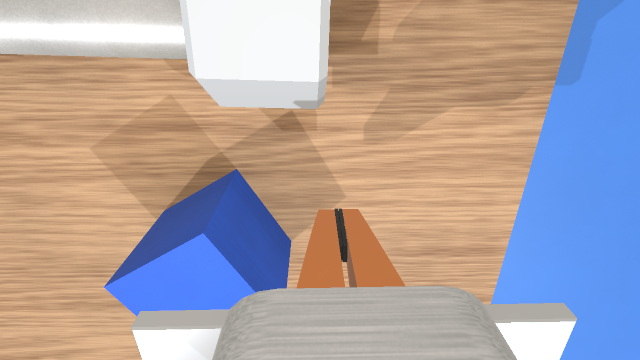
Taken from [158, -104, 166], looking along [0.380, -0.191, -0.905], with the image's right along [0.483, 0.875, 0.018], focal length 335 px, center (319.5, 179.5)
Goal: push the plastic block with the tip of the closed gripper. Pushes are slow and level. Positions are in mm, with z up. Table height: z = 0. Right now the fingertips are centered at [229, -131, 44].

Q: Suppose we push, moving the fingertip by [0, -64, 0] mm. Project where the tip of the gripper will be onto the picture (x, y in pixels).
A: [216, 274]

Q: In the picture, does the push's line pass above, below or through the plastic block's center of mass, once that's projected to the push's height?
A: Through it

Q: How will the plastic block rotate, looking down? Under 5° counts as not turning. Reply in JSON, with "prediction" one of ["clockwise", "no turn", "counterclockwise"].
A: {"prediction": "no turn"}

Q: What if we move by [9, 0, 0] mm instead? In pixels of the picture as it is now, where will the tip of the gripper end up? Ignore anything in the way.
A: [347, 231]

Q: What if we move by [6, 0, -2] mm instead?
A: [344, 224]
